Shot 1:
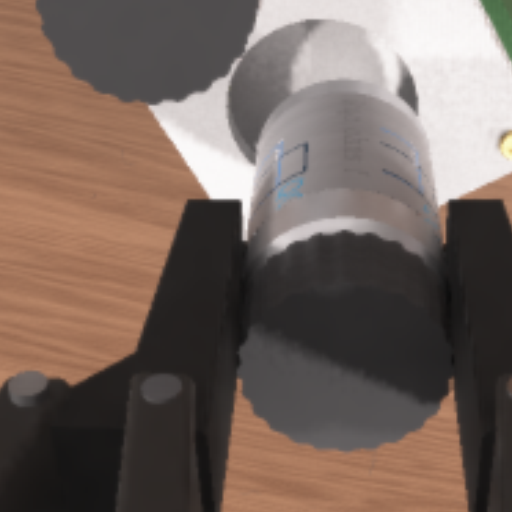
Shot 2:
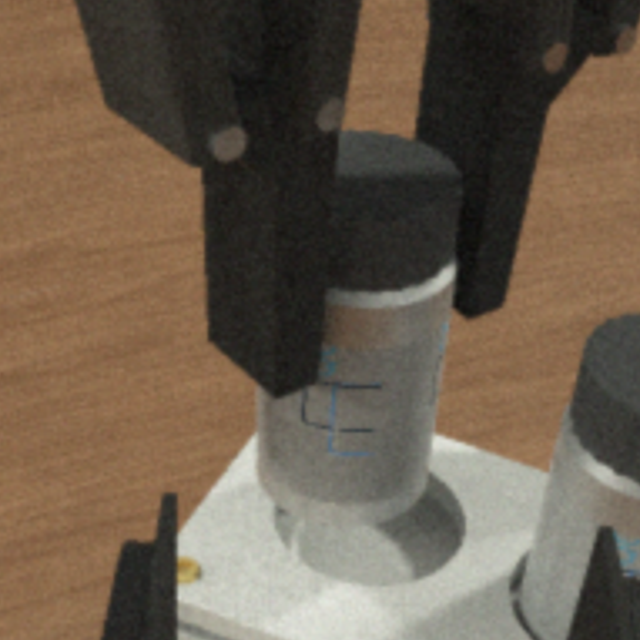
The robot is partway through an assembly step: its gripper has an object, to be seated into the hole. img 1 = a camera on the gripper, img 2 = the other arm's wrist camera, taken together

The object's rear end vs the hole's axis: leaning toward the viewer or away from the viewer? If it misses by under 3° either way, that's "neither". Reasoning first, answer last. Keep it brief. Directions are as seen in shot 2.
If it were straight, the object would be seen about 48° from end-on
It's seen about 49° from end-on
Its rear end leans 49 - 48 = 1° away from the viewer, so its leading end points toward the viewer
Final answer: neither
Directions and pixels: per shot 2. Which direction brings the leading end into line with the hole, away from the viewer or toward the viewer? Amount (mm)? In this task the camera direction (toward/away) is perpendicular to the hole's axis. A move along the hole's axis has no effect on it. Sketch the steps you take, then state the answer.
Shot 2: leading end at (341, 476), hole at (369, 516)
Shot 1: leading end at (343, 152), hole at (322, 109)
Let g be the gap along the axis, d the offset away from shot 2's camera, and s the offset to the right in shot 2
s ≈ -5.8 mm
In shot 2 it looks 6.3 mm out along the axis: 0.73 g + 0.68 d + 0.01 s = 6.3
In shot 1 it looks 3.9 mm across the axis (right is positive): -0.65 d - 0.76 s = 3.9
Solving: g = 8.0 mm, d = 0.8 mm
Final answer: toward, 0.8 mm
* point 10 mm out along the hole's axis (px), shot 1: (321, 134)
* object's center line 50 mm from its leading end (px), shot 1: (345, 327)
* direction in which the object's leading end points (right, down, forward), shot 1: [-0.01, -0.50, 0.86]
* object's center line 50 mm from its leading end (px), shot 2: (361, 228)
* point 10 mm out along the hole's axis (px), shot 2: (374, 474)
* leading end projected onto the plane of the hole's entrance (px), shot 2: (337, 509)
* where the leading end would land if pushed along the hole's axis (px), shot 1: (343, 131)
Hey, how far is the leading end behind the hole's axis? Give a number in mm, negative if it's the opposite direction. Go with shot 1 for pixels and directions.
4.4
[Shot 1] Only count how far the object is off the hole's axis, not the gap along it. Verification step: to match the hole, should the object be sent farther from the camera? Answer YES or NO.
NO
